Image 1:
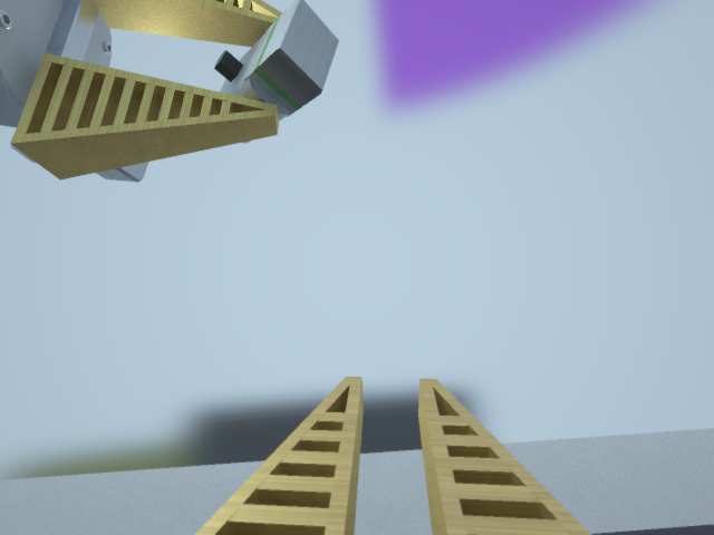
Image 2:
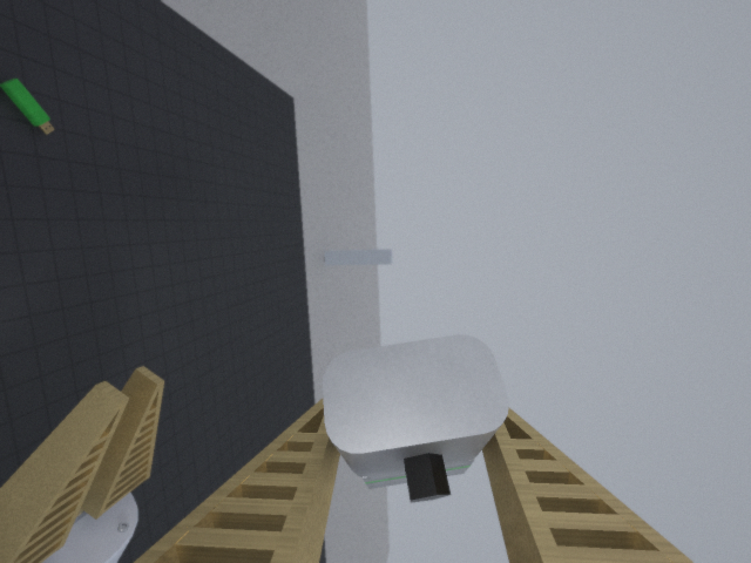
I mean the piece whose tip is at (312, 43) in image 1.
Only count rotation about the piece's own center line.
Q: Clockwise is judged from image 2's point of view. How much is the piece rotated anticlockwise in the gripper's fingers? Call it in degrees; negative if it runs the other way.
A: 10
